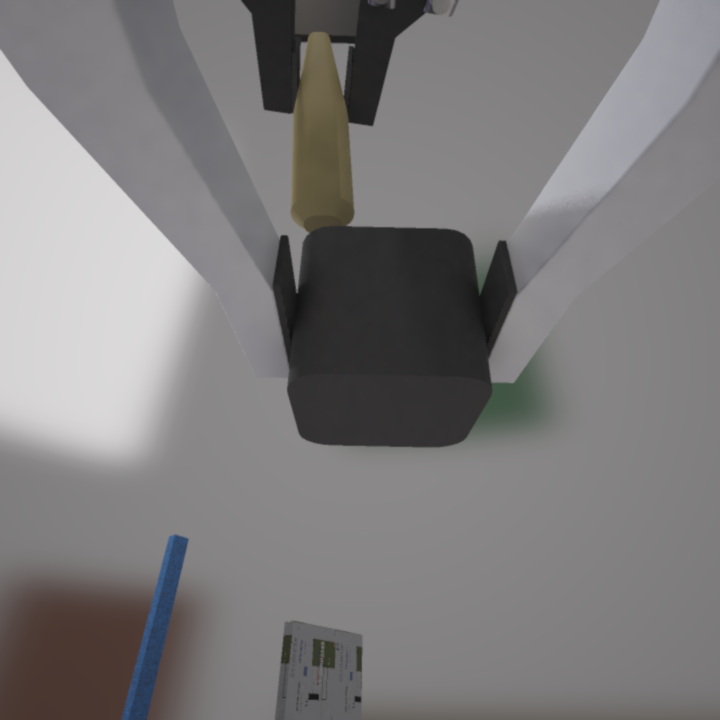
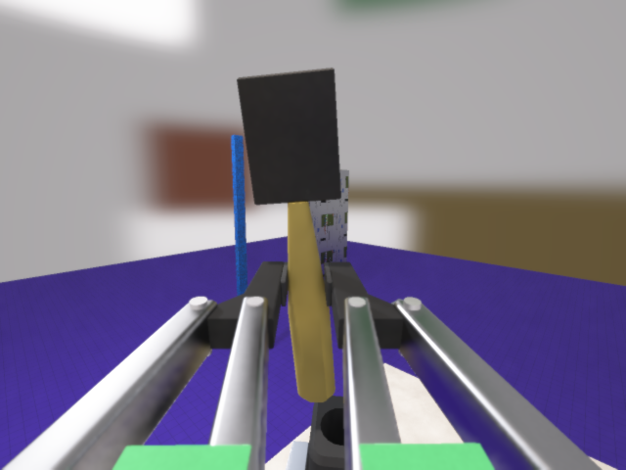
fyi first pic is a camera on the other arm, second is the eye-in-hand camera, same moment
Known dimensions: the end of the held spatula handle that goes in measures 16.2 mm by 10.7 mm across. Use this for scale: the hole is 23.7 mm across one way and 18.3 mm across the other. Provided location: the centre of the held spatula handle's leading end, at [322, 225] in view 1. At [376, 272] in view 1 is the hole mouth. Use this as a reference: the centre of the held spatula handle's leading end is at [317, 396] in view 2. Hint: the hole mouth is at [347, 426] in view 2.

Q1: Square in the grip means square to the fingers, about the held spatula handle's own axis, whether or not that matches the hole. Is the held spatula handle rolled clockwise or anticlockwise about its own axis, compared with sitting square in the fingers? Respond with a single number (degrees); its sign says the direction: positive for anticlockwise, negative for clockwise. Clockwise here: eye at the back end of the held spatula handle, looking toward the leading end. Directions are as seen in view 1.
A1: -4

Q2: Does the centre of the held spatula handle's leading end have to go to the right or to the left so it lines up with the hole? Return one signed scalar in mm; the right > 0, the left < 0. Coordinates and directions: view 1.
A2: +13

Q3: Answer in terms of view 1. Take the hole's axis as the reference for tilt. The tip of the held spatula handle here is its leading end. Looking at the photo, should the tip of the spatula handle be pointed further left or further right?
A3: It should be pointed further left.

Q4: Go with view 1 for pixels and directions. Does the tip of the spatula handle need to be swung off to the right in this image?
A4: No.

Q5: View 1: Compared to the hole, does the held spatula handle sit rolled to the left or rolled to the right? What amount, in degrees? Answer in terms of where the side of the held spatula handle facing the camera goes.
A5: 2° right

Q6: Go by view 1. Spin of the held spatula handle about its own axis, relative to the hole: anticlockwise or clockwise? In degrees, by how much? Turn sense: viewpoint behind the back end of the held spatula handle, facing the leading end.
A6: 2° anticlockwise

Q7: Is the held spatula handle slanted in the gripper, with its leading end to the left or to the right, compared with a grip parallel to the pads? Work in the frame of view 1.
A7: Right

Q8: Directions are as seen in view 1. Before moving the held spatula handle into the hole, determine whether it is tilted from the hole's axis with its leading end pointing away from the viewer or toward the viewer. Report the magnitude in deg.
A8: 1° away
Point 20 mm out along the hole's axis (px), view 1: [376, 211]
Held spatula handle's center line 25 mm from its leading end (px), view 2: [312, 347]
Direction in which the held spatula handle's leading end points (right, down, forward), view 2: [0.08, 0.95, 0.30]
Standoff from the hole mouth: 15 mm
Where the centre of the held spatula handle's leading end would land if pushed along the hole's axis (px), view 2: [317, 423]
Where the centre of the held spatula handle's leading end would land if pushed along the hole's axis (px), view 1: [319, 271]
